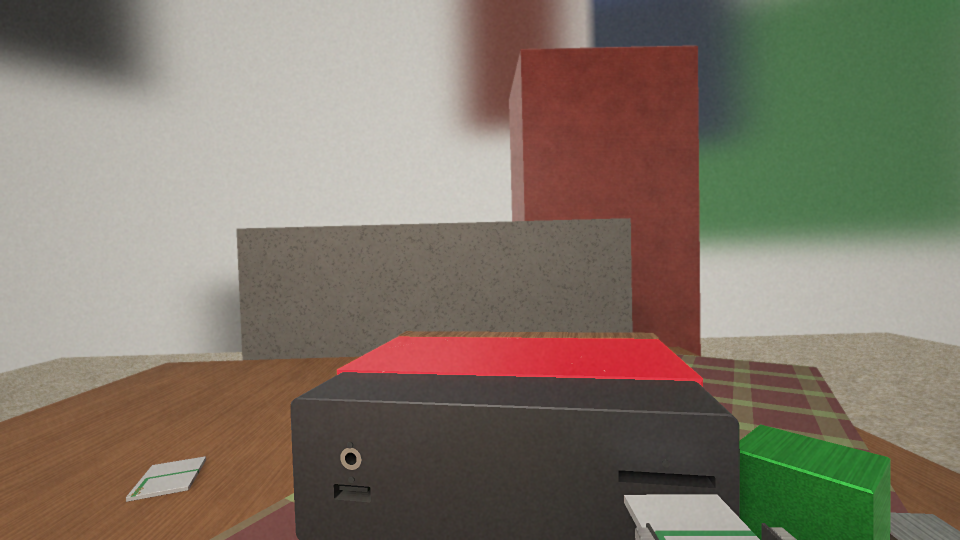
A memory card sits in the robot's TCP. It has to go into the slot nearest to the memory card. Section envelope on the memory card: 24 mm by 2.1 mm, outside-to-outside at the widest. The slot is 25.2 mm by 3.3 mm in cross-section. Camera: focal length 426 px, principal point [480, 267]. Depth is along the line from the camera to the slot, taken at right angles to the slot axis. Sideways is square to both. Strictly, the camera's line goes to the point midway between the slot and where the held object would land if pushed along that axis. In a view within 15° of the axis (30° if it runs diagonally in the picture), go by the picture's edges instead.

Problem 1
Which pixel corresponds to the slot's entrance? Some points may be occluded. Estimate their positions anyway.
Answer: [665, 479]

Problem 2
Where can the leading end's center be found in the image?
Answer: [670, 498]

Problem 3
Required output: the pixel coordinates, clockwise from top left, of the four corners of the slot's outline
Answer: [618, 470], [715, 476], [715, 488], [618, 481]

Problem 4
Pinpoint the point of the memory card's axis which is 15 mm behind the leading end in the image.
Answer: [698, 536]

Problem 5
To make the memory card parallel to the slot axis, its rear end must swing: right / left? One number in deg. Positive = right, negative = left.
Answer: -8

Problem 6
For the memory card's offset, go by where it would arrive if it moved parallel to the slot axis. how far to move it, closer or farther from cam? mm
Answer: closer, 1.1 mm

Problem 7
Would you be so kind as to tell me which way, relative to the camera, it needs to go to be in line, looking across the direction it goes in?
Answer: Toward the camera

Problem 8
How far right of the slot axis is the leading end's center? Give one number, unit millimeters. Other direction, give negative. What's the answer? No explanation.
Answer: -1.1

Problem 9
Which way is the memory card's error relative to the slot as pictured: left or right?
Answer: Left

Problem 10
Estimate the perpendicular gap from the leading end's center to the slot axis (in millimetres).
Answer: 1.5 mm
